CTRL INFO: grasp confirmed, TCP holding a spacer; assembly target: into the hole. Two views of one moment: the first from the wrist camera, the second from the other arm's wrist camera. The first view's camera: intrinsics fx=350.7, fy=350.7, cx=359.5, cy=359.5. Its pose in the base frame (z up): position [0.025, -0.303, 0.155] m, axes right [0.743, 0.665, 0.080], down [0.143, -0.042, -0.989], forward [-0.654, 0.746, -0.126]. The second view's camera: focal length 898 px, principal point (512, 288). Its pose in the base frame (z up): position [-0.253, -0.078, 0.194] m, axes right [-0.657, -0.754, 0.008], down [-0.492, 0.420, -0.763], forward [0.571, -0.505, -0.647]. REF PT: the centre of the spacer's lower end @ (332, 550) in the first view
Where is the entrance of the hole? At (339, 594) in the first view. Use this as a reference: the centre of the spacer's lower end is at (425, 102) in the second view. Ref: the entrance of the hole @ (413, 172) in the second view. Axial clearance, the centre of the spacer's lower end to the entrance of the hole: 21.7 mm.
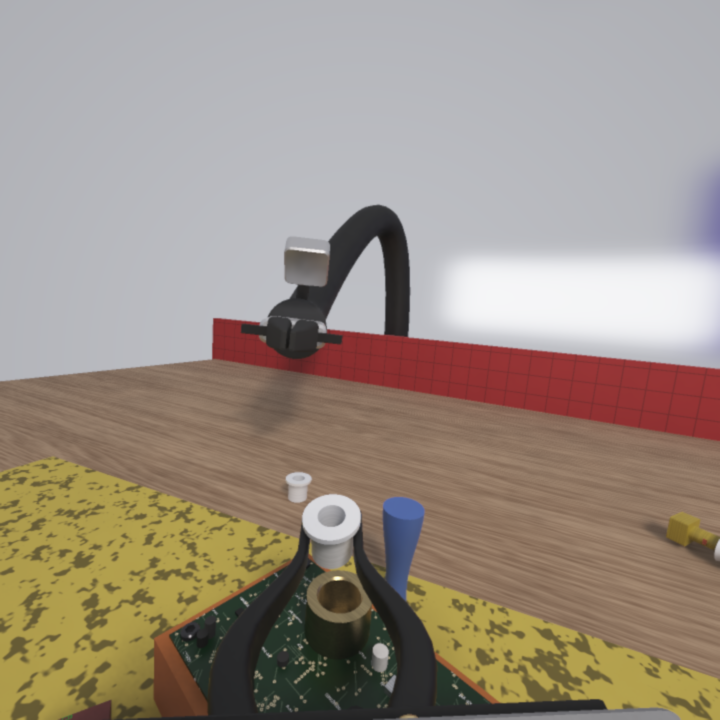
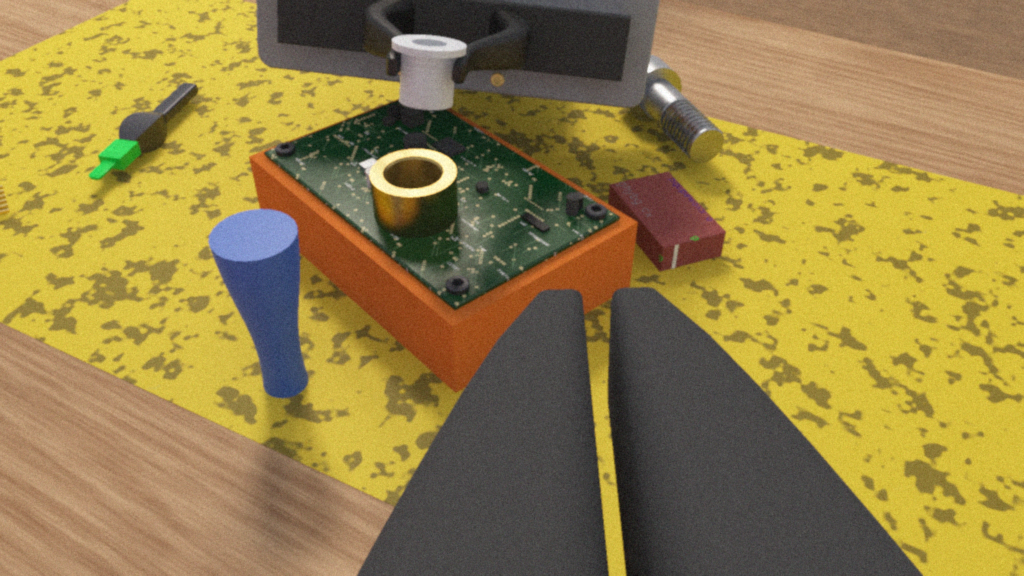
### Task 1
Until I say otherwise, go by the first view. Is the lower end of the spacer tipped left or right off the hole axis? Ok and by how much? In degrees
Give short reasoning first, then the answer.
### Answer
Lower end at (332, 550)
10 mm back along its center line: (331, 530)
If it were straight, that would be at (334, 525)
The difference has a component of 1.7 px left
At about 2.68 px/mm, that's 1.7 / 2.68 = 0.6 mm
Its rear end leans asin(0.6 / 10) = 3° that way, so its lower end points right
Answer: Right, 3 deg
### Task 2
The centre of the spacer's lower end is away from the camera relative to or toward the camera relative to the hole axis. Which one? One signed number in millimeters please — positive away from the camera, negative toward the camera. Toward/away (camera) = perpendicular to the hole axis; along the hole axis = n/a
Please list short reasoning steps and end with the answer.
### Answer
The first view: lower end at (332, 550), hole at (339, 594)
The second view: lower end at (425, 102), hole at (413, 172)
Let g be the gap along the axis, d the offset away from the first view's camera, and s the offset to the right in the first view
s ≈ -4.3 mm
In the first view it looks 13.6 mm out along the axis: 0.75 g + 0.66 d + 0.01 s = 13.6
In the second view it looks 19.9 mm out along the axis: 0.84 g - 0.53 d + 0.13 s = 19.9
Solving: g = 21.8 mm, d = -4.1 mm
Answer: -4.1
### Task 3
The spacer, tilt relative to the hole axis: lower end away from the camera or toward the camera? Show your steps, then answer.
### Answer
If it were straight, the spacer would be seen about 54° from end-on
It's seen about 40° from end-on
Its rear end leans 54 - 40 = 14° toward the camera, so its lower end points away from the camera
Answer: Away
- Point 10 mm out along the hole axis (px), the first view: (341, 571)
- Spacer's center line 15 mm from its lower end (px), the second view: (428, 50)
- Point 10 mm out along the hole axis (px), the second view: (411, 143)
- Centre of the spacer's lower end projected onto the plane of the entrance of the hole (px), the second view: (429, 165)
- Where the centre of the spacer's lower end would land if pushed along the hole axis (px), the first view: (328, 601)
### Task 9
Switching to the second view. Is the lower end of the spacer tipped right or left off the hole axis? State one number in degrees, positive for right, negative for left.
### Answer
-7
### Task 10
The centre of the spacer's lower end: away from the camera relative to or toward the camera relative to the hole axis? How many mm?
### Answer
Away, 3.0 mm
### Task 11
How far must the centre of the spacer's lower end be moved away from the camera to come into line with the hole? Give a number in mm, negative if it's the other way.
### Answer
-3.0
